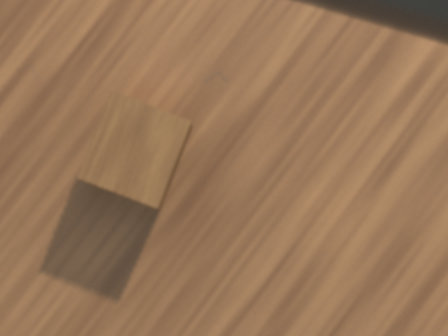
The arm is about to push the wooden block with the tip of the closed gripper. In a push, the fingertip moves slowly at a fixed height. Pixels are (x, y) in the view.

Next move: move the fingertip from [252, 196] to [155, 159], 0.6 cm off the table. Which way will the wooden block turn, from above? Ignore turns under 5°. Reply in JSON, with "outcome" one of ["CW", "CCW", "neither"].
{"outcome": "neither"}

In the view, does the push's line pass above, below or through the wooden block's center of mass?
Through it

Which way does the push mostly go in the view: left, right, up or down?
left
